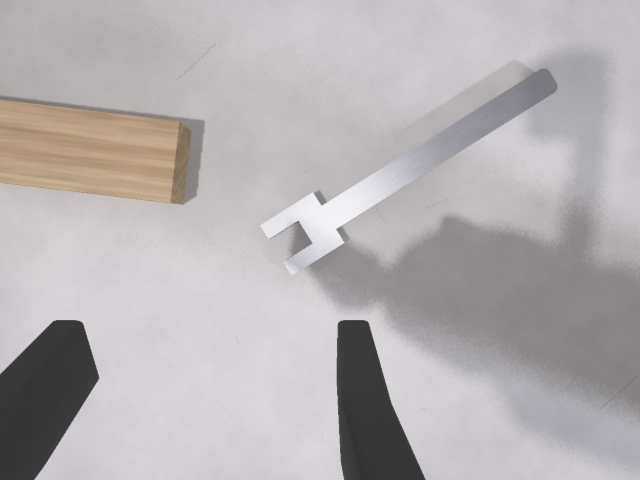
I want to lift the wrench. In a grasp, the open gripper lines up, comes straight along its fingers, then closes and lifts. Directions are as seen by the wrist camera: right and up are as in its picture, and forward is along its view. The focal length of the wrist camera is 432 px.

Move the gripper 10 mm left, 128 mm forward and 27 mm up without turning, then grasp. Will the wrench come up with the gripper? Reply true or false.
false
